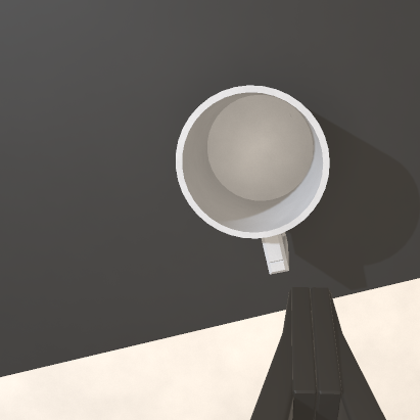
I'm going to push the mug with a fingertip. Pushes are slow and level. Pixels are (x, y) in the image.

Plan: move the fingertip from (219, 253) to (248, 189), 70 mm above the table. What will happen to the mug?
It slides along with almost no turn.
